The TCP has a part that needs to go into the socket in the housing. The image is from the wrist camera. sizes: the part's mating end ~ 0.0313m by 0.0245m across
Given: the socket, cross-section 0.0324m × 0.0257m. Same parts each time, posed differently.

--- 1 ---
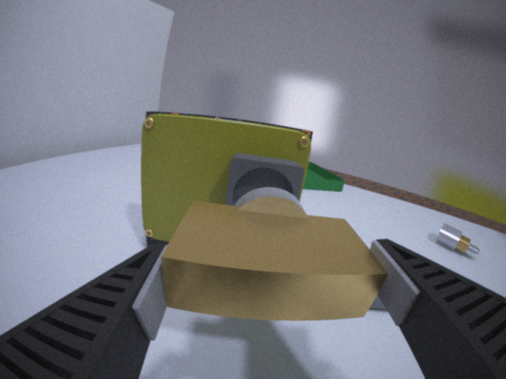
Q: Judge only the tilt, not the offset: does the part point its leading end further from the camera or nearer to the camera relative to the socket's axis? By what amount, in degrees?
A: 0.0°
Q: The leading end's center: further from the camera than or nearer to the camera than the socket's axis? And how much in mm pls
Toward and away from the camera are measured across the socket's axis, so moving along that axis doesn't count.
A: 0 mm
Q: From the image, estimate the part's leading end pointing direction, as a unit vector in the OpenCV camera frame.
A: [-0.02, -0.32, 0.95]

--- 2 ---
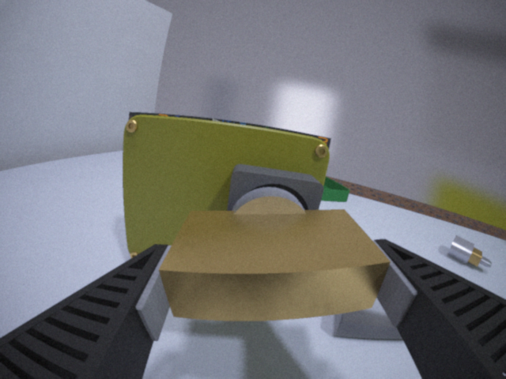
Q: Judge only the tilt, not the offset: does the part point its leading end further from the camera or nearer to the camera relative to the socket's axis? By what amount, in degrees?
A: 1.5° nearer
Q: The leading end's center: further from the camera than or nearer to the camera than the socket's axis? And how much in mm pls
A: 1 mm nearer
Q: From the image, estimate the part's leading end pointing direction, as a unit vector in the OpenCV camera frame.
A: [-0.02, -0.32, 0.95]

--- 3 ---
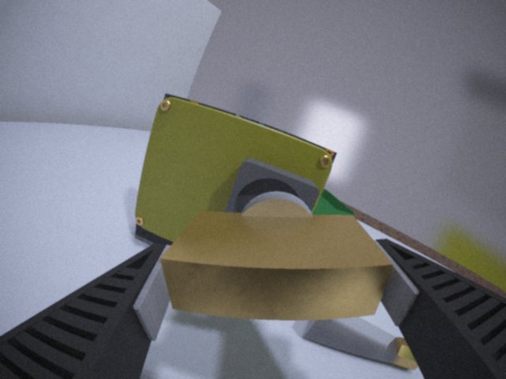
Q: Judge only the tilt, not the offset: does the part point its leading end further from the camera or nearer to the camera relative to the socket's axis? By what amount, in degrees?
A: 0.0°
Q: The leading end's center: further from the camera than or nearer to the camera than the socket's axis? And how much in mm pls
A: 1 mm further
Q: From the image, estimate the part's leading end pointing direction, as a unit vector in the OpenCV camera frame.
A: [0.09, -0.26, 0.96]

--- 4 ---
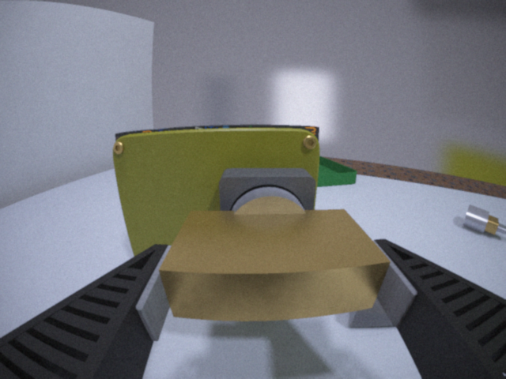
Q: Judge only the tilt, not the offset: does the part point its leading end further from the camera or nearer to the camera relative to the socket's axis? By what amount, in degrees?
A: 0.0°
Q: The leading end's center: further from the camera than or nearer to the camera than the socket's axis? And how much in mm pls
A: 0 mm
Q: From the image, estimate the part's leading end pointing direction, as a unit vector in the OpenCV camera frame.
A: [-0.02, -0.32, 0.95]
